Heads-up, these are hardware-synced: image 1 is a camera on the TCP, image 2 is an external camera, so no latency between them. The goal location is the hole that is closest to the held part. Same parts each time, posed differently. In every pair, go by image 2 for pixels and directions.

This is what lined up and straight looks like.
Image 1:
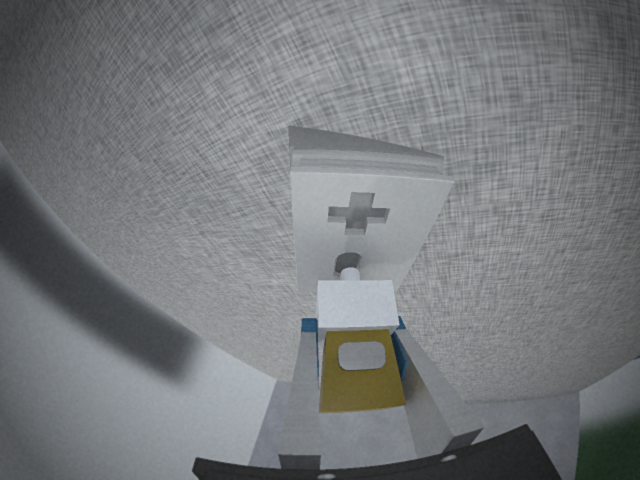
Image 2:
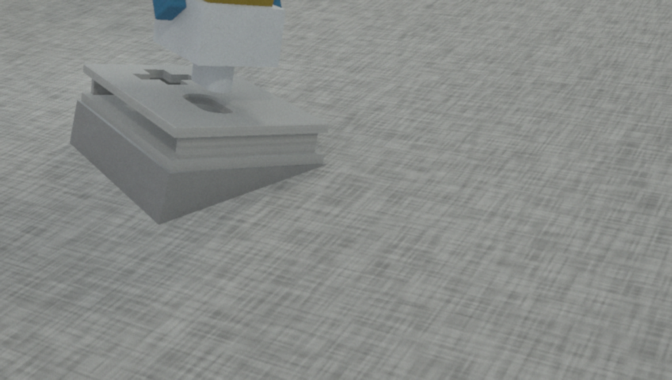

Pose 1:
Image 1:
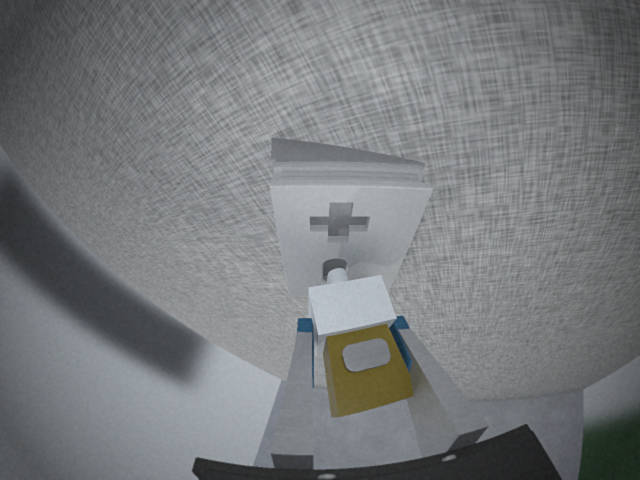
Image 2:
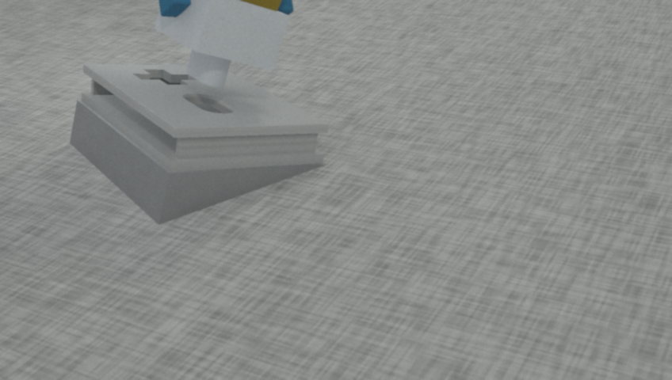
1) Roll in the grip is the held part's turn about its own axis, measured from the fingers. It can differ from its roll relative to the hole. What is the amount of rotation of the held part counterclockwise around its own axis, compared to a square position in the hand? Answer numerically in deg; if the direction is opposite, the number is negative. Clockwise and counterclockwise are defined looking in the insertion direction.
0
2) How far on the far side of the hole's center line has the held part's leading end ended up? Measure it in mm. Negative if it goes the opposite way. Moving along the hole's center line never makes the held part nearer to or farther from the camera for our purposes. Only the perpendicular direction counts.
5
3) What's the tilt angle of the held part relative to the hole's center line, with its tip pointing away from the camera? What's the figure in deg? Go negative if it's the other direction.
-5
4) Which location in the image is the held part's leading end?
[203, 80]

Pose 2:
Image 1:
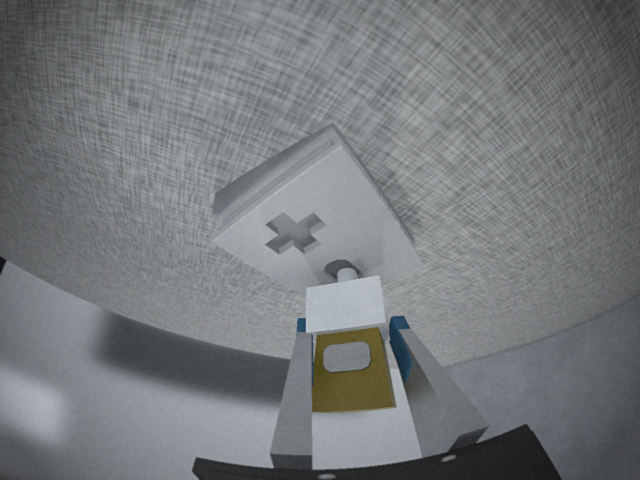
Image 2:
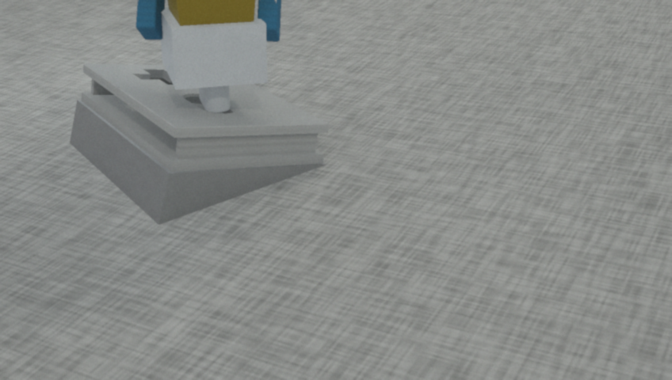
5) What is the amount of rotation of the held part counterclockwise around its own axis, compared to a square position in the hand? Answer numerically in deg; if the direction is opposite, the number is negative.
20
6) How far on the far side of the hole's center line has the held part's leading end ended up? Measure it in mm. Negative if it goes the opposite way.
-4
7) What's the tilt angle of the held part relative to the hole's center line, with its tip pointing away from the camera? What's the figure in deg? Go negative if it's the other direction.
3
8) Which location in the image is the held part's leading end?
[214, 103]
